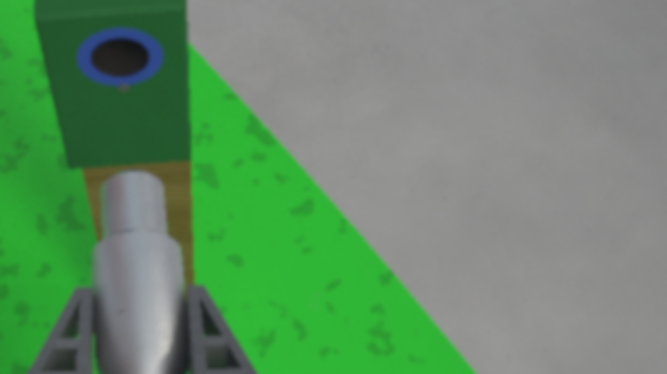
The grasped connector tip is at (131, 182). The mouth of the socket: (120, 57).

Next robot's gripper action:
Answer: Move the grasped connector 0.1 cm left and 0.1 cm farther from the camera. Then guide it straight in.
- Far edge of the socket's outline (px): (120, 77)
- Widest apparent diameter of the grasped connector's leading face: 44 px
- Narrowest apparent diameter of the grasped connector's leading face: 24 px
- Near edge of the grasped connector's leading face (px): (130, 169)
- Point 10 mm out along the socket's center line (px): (121, 98)
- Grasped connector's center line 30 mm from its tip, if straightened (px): (137, 346)
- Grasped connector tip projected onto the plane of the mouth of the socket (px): (126, 55)
